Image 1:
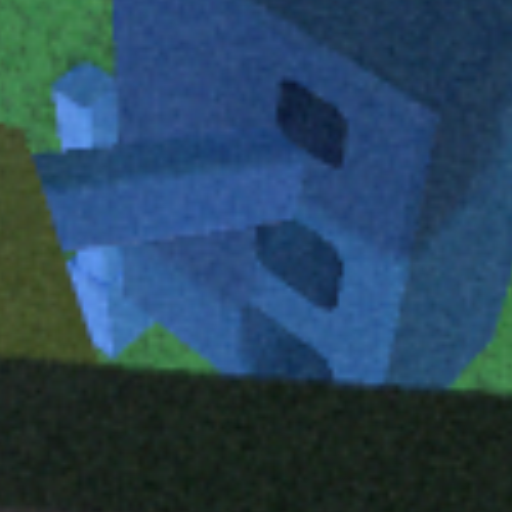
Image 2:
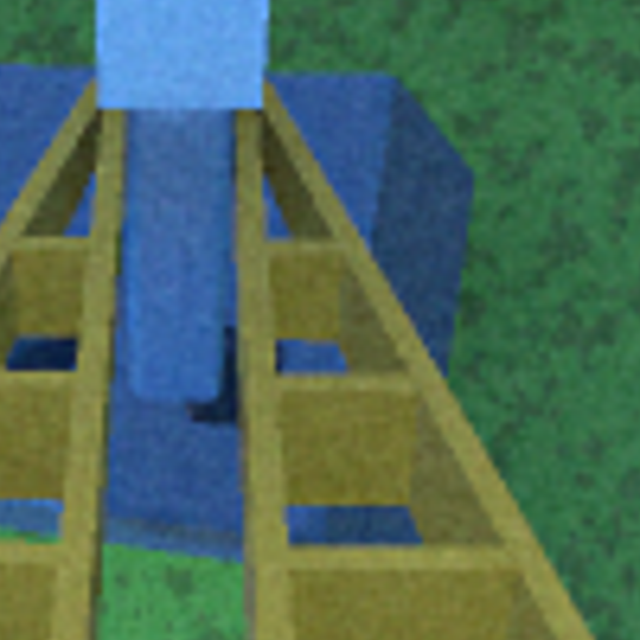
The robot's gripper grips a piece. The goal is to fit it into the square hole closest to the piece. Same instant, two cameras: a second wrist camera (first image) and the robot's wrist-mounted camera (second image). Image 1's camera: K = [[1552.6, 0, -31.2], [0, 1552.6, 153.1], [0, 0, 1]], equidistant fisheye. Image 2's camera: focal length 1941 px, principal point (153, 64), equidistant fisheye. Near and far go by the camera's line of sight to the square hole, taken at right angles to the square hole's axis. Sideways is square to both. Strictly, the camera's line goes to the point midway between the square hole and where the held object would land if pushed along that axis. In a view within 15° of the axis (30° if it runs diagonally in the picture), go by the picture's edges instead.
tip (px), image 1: (279, 173)
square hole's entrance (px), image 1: (311, 123)
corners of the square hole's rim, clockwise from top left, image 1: (280, 71), (349, 115), (341, 175), (275, 131)
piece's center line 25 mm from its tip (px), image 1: (89, 197)
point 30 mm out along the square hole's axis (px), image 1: (131, 277)
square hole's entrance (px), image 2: (234, 377)
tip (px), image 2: (176, 361)
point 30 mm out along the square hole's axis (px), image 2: (108, 298)
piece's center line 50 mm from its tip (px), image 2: (181, 30)
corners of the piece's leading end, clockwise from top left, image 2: (132, 322), (221, 324), (221, 400), (130, 399)
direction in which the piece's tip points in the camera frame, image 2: [0.00, 0.64, 0.77]
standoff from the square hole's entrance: 5.5 mm
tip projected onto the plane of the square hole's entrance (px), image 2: (197, 374)
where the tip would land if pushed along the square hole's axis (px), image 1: (309, 147)

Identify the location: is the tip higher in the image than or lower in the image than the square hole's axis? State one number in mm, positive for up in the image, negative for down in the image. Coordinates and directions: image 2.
0.7

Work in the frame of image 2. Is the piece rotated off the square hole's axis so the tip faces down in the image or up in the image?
down

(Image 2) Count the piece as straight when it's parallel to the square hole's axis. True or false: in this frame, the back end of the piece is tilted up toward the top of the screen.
True

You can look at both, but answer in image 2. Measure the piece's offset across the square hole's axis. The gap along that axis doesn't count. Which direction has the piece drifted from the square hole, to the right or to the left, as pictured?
It has drifted to the left.

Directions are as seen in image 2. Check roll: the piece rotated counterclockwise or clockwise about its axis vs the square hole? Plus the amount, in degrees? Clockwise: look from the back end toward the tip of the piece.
counterclockwise, 14°

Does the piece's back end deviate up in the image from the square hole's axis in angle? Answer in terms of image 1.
yes

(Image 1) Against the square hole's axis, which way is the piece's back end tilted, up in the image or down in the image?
up
